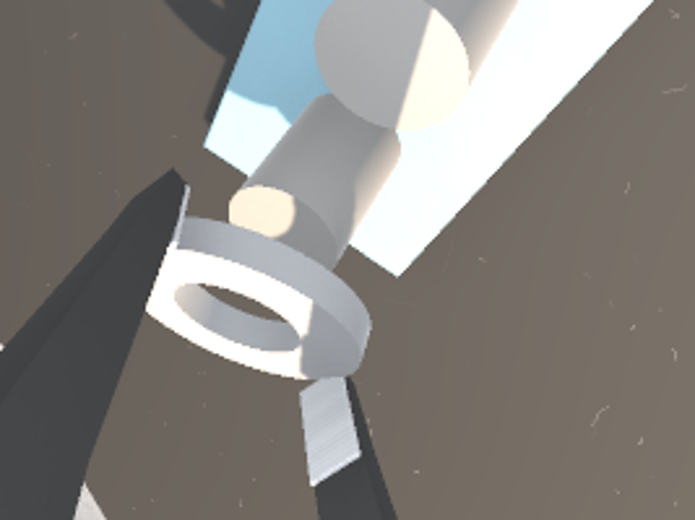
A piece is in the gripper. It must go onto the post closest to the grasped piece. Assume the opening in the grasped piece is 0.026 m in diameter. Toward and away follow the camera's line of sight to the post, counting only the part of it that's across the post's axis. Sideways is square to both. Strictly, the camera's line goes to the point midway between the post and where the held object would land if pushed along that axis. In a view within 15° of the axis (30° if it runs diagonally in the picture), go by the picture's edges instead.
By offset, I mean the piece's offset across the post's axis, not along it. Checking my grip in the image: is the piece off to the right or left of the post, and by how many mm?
Right, 1 mm

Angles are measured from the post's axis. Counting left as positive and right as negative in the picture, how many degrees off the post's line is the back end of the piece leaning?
-12°

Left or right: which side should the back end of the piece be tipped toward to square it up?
Left

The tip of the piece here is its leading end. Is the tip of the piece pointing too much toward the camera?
Yes

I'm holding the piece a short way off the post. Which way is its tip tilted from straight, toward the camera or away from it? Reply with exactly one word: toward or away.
toward
